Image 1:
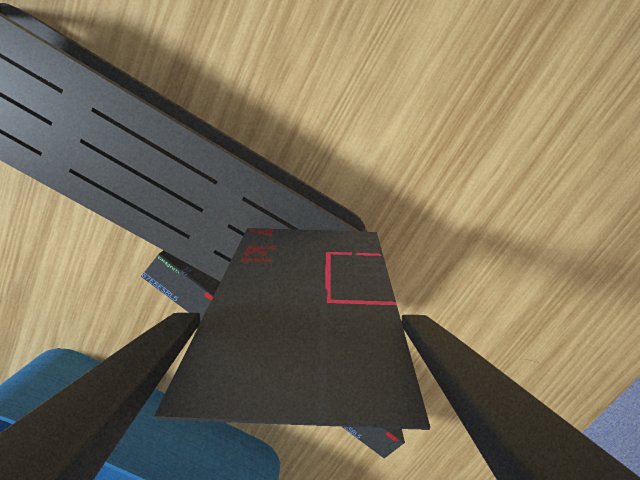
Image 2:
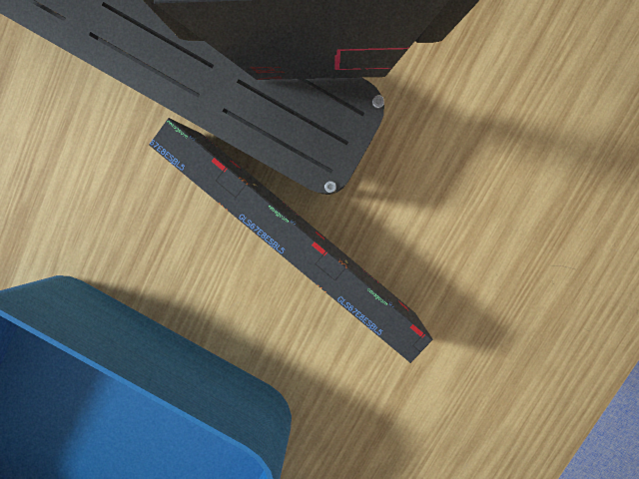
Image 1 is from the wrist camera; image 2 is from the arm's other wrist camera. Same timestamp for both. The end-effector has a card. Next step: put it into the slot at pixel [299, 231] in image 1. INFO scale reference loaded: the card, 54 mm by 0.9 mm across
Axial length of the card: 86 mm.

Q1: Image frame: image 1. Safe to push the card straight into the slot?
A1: No. Swing the card's back end 3 degrees left and 9 degrees towards the camera, pivoting on its tip. Twist it 30 degrees clockwise, as seen from its back end. Shift the card 4.8 mm left and 2.6 mm away from the camera. Then slide it straight in.
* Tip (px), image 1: (311, 230)
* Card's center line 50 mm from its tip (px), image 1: (303, 306)
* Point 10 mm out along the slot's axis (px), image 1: (297, 238)
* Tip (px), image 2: (320, 77)
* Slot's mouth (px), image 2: (308, 82)
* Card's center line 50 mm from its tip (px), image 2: (313, 46)
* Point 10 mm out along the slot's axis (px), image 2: (305, 74)
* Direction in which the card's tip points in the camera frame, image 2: [0.04, -0.28, 0.96]
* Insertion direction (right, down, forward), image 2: [0.06, -0.11, 0.99]
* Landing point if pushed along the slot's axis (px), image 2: (320, 79)
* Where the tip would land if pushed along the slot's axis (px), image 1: (312, 229)
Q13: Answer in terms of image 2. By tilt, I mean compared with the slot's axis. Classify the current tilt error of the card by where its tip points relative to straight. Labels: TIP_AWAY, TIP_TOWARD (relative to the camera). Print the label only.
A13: TIP_AWAY
